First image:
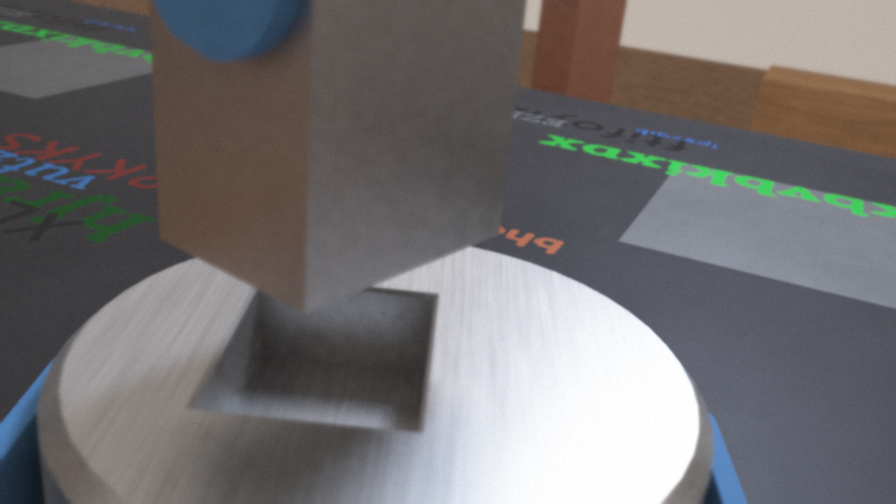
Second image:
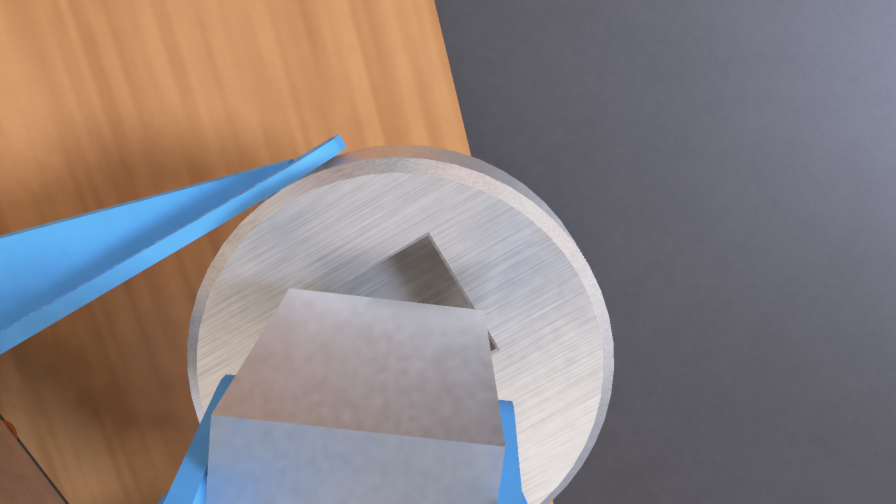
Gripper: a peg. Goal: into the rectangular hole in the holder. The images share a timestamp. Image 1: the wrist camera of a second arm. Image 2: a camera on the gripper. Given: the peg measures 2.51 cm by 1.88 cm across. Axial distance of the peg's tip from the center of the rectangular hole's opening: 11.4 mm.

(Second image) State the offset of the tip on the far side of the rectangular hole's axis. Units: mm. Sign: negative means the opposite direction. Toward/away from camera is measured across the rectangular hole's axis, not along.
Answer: 0.2
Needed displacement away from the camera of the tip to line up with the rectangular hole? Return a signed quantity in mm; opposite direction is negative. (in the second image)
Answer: -0.2
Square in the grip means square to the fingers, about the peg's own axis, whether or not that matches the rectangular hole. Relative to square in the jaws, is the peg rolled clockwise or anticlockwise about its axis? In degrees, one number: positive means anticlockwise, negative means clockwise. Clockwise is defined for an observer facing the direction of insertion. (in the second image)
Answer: -1
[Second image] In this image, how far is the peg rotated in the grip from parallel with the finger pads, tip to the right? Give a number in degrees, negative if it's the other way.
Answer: 0
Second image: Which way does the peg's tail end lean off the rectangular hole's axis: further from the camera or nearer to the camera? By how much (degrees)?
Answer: 1 degree nearer
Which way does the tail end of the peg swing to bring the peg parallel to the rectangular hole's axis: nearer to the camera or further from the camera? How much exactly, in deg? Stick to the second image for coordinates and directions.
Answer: 1 degree further
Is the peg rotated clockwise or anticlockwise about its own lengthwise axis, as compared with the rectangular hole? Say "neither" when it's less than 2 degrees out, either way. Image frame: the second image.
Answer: clockwise
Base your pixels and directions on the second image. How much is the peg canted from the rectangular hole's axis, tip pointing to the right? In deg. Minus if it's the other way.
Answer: 0
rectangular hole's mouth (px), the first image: (329, 343)
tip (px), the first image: (337, 236)
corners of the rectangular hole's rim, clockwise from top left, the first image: (261, 277), (435, 295), (418, 429), (191, 406)
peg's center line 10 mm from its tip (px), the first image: (341, 132)
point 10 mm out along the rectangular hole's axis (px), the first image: (334, 249)
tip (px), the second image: (379, 368)
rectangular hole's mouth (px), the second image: (384, 337)
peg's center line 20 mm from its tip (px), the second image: (367, 433)
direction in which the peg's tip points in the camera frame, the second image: [-0.01, -0.23, 0.97]
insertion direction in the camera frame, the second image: [0.00, -0.25, 0.97]
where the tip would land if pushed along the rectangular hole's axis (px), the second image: (385, 338)
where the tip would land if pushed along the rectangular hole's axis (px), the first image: (332, 343)
